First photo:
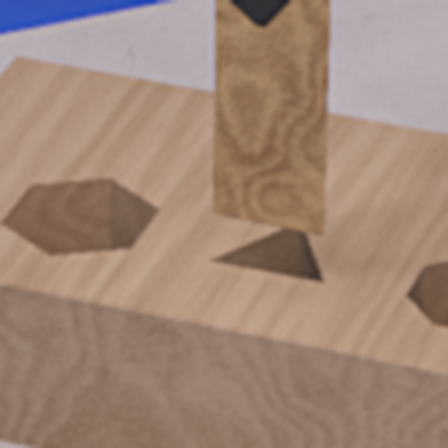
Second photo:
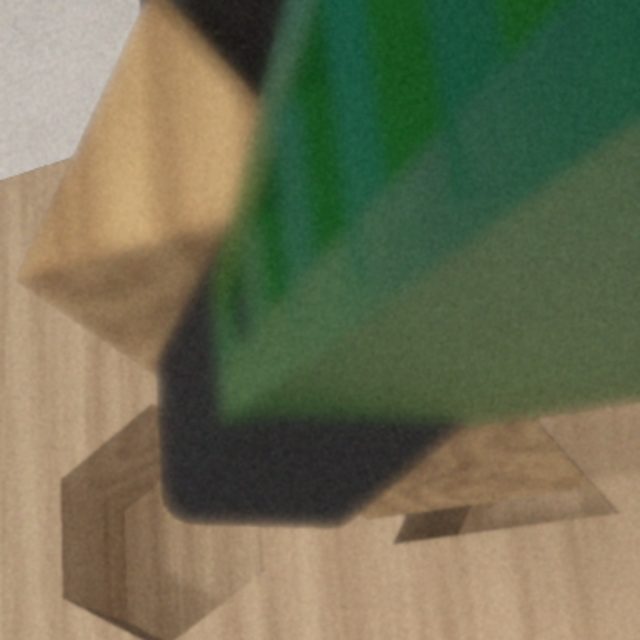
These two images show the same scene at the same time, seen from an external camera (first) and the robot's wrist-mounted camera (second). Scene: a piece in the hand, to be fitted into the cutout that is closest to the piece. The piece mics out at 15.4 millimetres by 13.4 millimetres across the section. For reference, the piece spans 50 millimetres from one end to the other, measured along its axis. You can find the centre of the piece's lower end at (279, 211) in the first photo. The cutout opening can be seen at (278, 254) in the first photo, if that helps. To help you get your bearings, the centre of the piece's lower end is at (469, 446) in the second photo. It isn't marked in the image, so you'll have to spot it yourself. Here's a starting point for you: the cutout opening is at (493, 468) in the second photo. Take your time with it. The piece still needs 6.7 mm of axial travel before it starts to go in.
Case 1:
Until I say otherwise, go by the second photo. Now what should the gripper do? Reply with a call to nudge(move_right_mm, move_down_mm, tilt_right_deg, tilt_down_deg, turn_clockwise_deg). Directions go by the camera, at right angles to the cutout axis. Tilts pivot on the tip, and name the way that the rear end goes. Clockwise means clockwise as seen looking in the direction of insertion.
nudge(-0.1, -0.1, 0, 0, 0)
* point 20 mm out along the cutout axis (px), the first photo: (280, 121)
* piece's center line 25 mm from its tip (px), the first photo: (283, 40)
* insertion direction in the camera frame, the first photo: [0.01, 0.77, 0.64]
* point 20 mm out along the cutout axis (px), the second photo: (410, 389)
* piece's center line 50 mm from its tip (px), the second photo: (155, 143)
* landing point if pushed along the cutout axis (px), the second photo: (494, 470)
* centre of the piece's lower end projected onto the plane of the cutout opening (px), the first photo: (278, 255)
